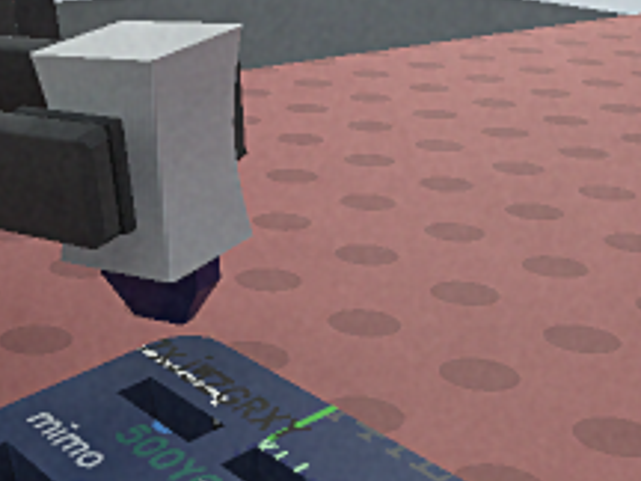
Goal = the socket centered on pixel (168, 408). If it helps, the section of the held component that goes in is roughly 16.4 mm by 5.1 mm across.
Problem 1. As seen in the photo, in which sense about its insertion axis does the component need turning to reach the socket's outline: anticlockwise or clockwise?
clockwise
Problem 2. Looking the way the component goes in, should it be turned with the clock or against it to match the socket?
With it
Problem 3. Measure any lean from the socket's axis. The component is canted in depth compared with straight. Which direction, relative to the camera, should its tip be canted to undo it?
Away from the camera
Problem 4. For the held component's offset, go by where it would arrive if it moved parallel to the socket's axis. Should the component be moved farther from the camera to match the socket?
No
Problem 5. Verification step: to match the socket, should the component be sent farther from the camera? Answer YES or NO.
NO
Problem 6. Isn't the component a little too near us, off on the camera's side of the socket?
No
